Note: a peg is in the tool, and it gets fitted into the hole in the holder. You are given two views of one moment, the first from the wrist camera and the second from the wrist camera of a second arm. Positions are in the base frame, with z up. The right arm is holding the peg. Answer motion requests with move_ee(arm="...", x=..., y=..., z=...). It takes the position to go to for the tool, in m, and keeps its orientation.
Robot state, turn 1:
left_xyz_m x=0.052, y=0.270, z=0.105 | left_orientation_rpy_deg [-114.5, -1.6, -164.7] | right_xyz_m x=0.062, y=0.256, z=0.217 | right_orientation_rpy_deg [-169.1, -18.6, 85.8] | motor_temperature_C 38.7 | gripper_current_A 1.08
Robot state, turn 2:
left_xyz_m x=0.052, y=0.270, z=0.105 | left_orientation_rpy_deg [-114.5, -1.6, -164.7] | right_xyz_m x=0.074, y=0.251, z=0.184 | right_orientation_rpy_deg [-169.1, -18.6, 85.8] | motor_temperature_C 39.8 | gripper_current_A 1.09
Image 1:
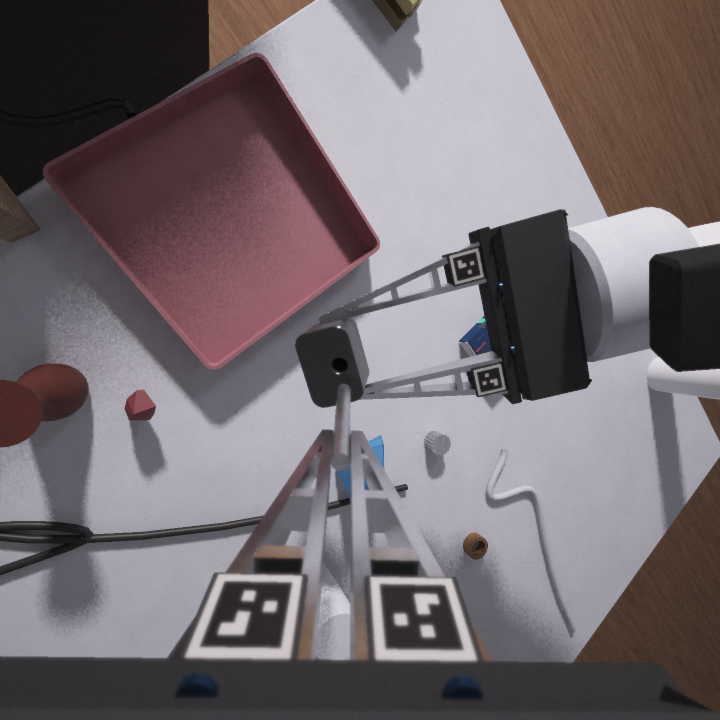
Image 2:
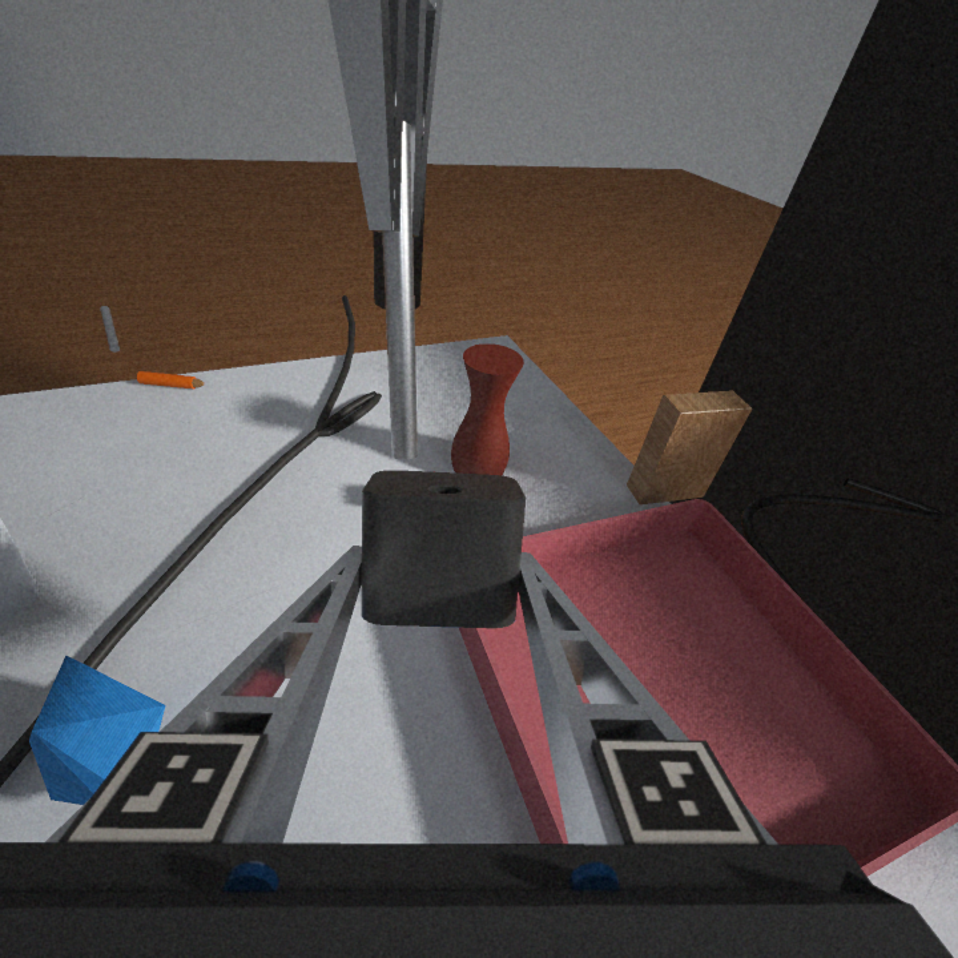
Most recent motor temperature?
39.8 C

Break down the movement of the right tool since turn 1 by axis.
x=0.012, y=-0.005, z=-0.033

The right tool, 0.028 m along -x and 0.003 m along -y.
move_ee(arm="right", x=0.046, y=0.248, z=0.184)
